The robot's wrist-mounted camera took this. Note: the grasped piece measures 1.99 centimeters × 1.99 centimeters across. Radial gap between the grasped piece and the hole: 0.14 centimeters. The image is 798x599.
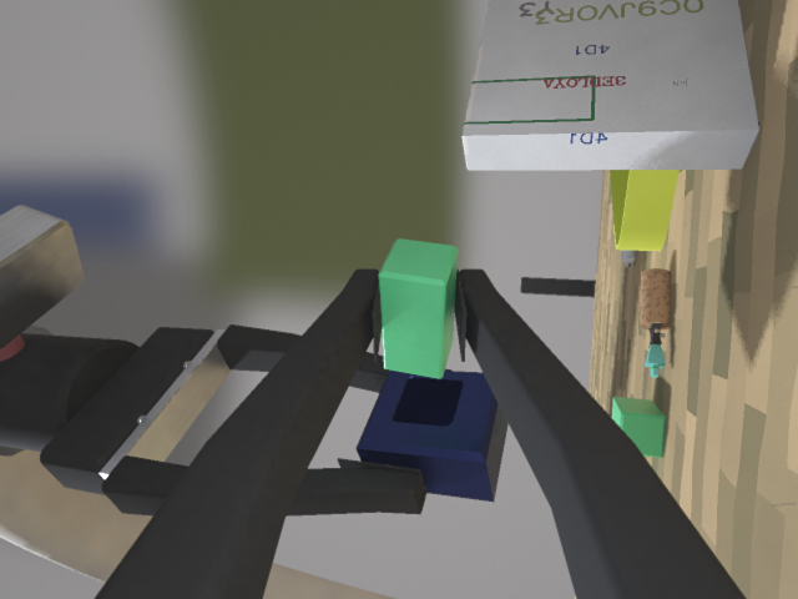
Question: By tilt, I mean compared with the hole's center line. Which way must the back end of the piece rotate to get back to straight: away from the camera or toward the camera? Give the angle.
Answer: Away from the camera, 5.2°
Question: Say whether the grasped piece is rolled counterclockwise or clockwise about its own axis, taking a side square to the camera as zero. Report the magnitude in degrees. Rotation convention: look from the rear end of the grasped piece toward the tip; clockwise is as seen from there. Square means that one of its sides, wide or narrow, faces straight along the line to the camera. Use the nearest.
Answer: 13.6° clockwise
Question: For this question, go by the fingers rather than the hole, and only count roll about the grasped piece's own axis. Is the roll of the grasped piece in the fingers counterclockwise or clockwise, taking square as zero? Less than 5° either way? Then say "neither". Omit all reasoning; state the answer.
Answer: clockwise
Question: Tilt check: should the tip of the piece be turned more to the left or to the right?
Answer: right
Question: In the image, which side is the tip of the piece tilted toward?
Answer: Left
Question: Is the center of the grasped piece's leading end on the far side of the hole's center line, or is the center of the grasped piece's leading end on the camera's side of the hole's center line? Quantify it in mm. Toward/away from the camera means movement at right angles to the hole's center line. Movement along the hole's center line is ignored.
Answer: 4 mm to the camera's side
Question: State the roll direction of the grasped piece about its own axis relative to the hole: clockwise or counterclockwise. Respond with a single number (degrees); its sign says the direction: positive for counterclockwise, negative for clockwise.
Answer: 1.6
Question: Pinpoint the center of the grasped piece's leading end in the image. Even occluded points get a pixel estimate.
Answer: x=419, y=355
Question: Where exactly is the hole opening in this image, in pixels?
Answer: x=428, y=399
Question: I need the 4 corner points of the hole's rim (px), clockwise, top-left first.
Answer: x=408, y=376, x=463, y=379, x=450, y=425, x=391, y=420
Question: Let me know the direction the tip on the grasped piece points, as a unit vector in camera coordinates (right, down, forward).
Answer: [0.01, 0.77, 0.64]
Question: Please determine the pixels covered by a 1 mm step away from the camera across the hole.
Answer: 1.9
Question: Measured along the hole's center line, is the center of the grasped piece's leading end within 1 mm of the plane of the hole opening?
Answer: no
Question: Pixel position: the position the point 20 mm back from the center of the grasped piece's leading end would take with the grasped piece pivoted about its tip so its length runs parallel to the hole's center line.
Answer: x=407, y=309
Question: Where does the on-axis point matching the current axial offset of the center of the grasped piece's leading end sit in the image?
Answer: x=414, y=348
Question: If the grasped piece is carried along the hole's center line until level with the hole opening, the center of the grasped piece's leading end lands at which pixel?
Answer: x=433, y=406
